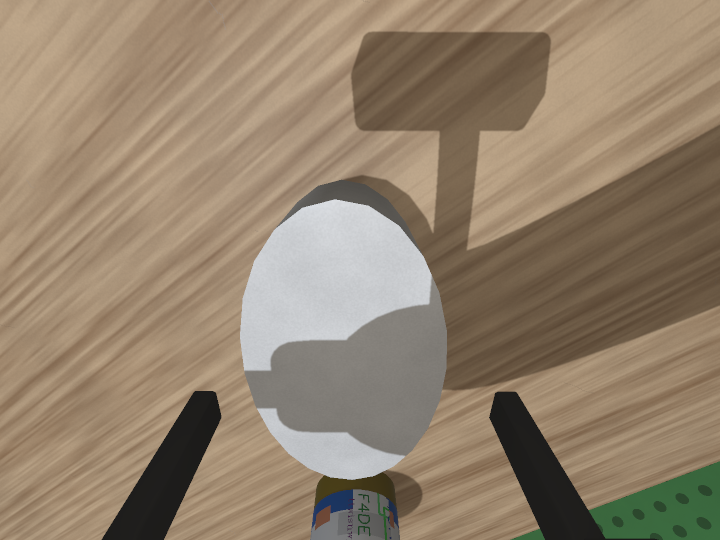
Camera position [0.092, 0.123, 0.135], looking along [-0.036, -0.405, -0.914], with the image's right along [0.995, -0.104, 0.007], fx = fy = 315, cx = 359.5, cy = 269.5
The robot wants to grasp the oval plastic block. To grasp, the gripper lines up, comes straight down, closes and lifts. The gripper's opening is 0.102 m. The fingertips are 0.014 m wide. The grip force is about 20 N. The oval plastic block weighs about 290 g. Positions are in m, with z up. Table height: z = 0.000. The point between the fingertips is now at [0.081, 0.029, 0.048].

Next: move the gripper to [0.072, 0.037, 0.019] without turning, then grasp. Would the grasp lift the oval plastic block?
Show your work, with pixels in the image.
Open fingertips: [219, 342] and [447, 342]
Their height above the table: 0.019 m
Way in: clear.
The fingers overlap it by 0.021 m from their tips.
Width at the pads: 0.076 m
Once gripped, the pads press on it head-on.
Weight: about 290 g
Center of mass: [347, 338], 0.004 m horizontally from the middle of where it's gripped
The pads can hold that.
Answer: Yes

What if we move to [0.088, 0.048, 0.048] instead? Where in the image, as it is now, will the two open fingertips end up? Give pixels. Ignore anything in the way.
[223, 364] and [515, 364]

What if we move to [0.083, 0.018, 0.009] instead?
[260, 359] and [464, 360]

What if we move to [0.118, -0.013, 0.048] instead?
[333, 470] and [573, 470]

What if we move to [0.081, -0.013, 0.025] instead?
[262, 430] and [468, 430]

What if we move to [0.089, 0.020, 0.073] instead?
[221, 490] and [548, 489]

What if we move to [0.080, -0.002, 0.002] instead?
[267, 379] and [453, 380]
